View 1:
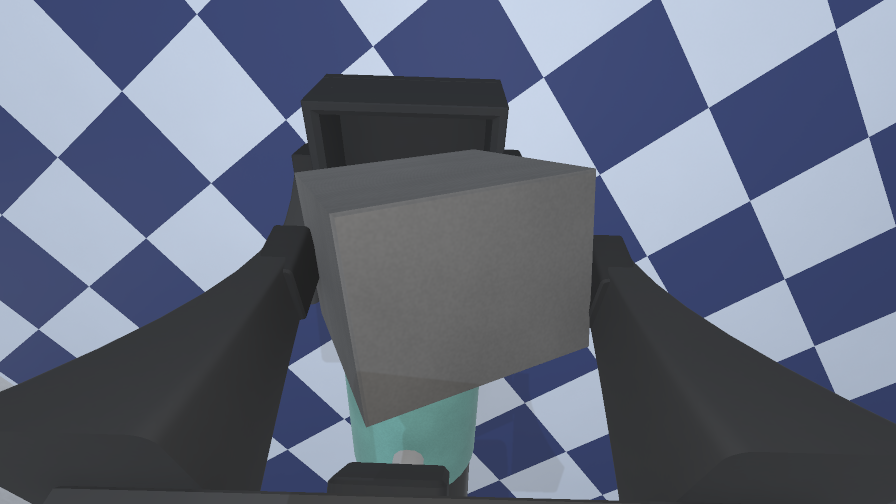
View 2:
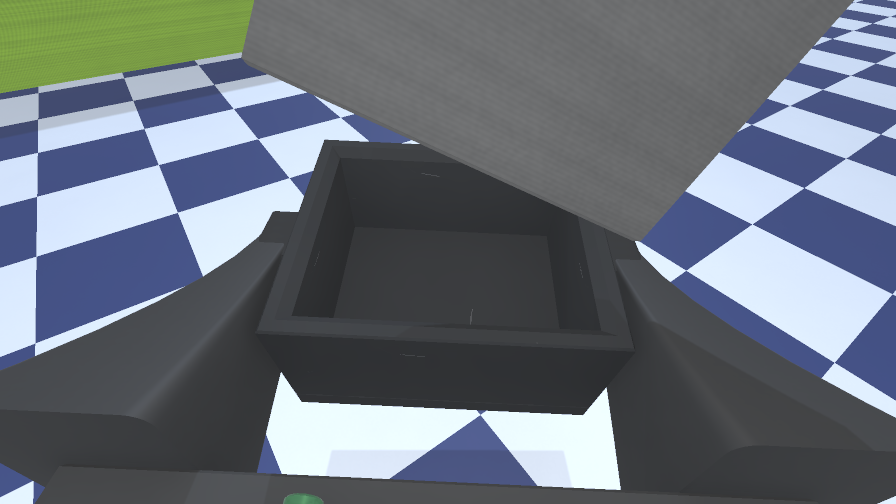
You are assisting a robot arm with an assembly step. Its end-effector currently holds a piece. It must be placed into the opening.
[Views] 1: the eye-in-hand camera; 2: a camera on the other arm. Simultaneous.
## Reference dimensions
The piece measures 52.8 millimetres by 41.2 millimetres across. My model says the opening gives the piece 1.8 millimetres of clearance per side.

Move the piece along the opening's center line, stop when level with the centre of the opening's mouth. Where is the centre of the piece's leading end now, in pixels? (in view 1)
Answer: [407, 186]
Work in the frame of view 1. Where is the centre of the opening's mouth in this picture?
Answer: [407, 182]
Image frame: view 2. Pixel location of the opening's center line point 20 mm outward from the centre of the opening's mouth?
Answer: [454, 147]
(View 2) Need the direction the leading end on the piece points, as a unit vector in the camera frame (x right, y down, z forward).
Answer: [-0.46, 0.75, 0.48]
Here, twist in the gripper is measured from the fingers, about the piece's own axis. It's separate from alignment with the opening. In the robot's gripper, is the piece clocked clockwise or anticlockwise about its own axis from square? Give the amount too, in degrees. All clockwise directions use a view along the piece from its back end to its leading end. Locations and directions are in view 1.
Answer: anticlockwise, 6 deg
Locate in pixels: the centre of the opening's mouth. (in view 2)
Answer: [451, 224]
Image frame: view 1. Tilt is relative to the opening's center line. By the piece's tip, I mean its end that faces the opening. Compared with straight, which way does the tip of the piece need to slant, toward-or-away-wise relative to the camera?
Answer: Toward the camera
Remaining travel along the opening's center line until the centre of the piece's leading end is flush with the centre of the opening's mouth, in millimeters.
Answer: 27.6 mm
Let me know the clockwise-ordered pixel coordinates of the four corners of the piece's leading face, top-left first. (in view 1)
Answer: [296, 174], [471, 151], [477, 271], [323, 310]
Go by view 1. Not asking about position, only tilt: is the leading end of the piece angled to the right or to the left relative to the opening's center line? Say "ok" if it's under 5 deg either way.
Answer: left
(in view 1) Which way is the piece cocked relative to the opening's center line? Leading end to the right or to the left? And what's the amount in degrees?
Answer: left, 20 deg
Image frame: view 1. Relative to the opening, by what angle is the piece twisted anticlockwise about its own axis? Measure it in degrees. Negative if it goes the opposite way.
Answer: 2
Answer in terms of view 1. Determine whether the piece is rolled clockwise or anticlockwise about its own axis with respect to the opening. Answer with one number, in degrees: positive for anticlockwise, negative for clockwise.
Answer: 2
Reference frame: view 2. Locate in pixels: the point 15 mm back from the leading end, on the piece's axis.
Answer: [505, 18]
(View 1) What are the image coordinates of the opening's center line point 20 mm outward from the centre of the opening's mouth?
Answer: [401, 211]
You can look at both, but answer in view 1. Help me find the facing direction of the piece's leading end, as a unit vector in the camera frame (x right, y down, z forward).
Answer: [-0.42, -0.28, 0.87]
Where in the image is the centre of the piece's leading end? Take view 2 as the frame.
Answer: [456, 114]
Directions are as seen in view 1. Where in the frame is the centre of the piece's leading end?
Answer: [398, 228]
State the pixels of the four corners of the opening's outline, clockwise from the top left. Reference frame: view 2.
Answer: [338, 151], [569, 162], [604, 325], [288, 310]
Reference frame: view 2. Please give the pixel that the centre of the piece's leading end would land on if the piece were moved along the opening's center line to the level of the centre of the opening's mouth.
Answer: [450, 230]
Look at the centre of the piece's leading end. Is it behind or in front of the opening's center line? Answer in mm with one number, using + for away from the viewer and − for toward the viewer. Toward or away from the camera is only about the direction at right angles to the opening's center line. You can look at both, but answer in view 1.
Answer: 1.6
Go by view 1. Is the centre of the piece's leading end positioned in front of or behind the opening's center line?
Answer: behind
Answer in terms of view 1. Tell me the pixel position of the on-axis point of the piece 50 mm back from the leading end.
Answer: [477, 287]
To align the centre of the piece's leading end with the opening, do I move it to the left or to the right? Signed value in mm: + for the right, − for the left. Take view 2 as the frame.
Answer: 0.0
